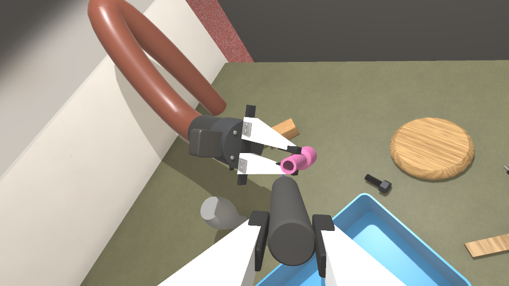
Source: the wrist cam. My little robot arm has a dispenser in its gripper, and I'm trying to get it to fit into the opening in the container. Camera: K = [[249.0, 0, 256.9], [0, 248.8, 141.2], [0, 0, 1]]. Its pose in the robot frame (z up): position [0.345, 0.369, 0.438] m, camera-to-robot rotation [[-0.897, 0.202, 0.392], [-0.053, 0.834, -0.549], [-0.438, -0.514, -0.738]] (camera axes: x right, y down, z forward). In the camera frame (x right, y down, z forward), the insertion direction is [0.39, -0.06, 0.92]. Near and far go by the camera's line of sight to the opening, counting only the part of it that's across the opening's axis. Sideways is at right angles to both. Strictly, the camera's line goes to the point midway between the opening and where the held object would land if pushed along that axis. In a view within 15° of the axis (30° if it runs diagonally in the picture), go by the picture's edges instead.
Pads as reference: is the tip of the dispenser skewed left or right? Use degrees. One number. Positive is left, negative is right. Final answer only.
4

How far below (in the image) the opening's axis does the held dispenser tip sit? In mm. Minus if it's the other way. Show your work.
Tip at (283, 175), opening at (288, 166)
Gap along the axis ≈ 29.8 mm
Pushed straight in, it lands at (292, 169)
Its miss has a component of 4.8 px down in the image
Scale that way ≈ 1.06 px/mm
Offset = 4.8 / 1.06 = 4.5 mm
=> 4.5

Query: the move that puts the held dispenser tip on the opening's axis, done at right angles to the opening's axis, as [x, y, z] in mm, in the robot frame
[3.4, -2.9, 2.1]

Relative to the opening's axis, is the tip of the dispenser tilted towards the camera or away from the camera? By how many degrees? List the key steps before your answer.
Tip at (283, 175)
50 mm back along its center line: (285, 190)
If it were straight, that would be at (260, 189)
The difference has a component of 18.9 px towards the camera
At about 1.42 px/mm, that's 18.9 / 1.42 = 13.3 mm
Its rear end leans asin(13.3 / 50) = 15° that way, so its tip points away from the camera
=> 15° away

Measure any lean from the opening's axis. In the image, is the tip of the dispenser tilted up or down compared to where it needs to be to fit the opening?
up

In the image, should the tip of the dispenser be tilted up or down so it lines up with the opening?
down

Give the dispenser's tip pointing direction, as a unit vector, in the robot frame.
[0.31, -0.60, -0.74]
